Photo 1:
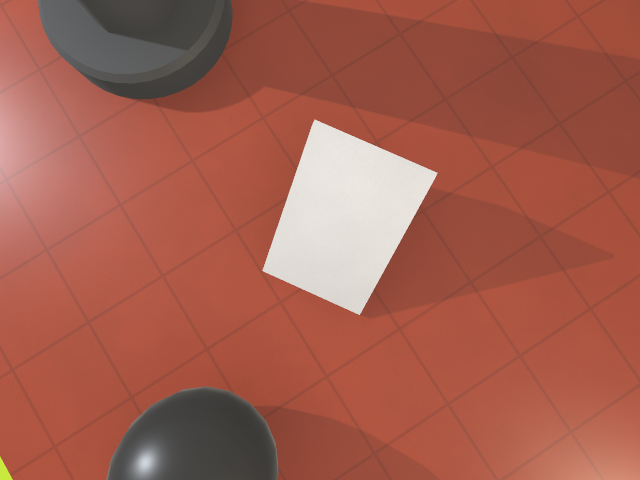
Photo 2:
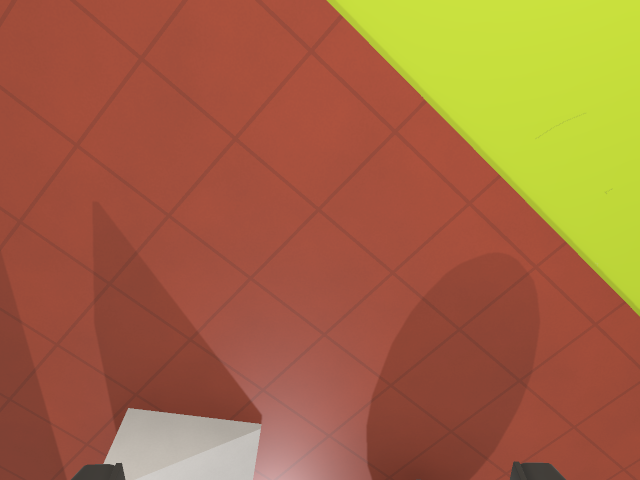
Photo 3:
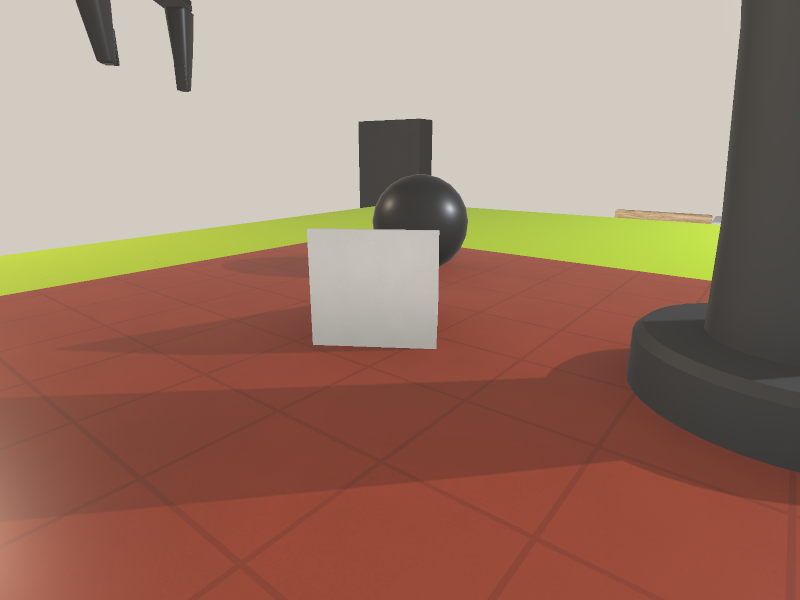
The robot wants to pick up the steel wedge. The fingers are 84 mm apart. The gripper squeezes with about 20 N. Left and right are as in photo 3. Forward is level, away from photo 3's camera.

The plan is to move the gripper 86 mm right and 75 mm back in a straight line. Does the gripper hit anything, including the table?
No
